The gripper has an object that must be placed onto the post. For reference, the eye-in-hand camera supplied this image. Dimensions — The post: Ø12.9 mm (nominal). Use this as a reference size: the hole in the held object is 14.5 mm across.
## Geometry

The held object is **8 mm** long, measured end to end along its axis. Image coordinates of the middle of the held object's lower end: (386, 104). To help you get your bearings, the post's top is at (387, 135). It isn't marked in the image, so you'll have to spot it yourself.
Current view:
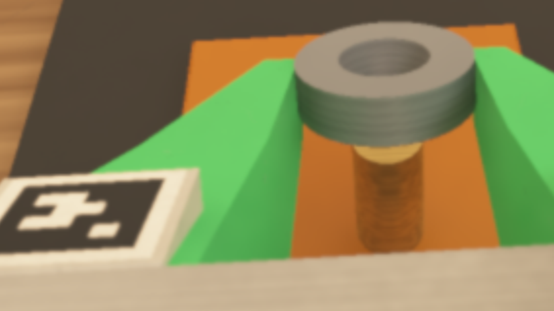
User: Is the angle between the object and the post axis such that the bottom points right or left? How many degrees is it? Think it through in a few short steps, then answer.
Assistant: Bottom at (386, 104)
10 mm back along its center line: (383, 45)
If it were straight, that would be at (385, 58)
The difference has a component of 1.5 px left
At about 6.48 px/mm, that's 1.5 / 6.48 = 0.2 mm
Its upper end leans asin(0.2 / 10) = 1° that way, so its bottom points right
Answer: 1° right
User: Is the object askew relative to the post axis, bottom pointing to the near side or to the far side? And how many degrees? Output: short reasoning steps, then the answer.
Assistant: If it were straight, the object would be seen about 44° from end-on
It's seen about 64° from end-on
Its upper end leans 64 - 44 = 20° to the far side, so its bottom points to the near side
Answer: 20° to the near side
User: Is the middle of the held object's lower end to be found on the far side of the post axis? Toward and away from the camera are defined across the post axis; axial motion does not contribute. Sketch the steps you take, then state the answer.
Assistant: Bottom at (386, 104), post at (387, 135)
Gap along the axis ≈ 19.9 mm
Pushed straight on, it lands at (389, 187)
Its miss has a component of 52.1 px to the near side
Scale that way ≈ 4.52 px/mm
Offset = 52.1 / 4.52 = 11.5 mm
Answer: No
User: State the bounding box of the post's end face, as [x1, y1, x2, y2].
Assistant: [351, 108, 423, 163]
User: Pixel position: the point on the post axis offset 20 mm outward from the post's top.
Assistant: (384, 52)
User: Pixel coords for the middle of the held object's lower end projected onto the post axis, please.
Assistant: (384, 53)
